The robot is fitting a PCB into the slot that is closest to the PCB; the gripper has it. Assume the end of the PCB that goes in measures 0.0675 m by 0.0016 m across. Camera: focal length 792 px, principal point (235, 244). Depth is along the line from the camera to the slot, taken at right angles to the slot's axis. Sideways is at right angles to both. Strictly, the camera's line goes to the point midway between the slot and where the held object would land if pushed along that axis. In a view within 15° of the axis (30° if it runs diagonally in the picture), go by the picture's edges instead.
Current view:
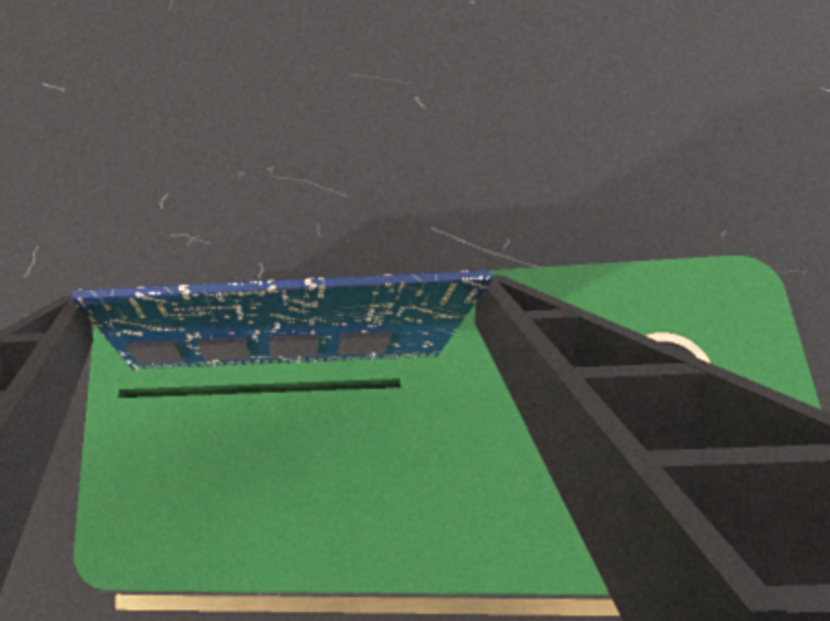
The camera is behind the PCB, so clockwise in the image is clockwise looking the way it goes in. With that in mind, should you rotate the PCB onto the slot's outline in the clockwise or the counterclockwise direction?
Rotate it in the clockwise direction.
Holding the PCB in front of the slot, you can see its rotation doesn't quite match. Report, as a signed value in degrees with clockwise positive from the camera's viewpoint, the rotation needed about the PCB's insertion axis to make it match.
+2 degrees
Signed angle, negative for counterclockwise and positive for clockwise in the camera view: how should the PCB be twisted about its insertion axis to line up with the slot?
2°
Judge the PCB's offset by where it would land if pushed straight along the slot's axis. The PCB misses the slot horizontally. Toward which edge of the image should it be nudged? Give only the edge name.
left
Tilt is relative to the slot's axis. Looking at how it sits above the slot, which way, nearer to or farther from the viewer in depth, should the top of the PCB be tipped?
Away from the viewer
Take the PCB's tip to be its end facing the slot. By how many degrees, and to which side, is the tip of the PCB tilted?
5° to the left
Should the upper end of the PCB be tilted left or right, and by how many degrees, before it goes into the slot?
Left, 5 degrees
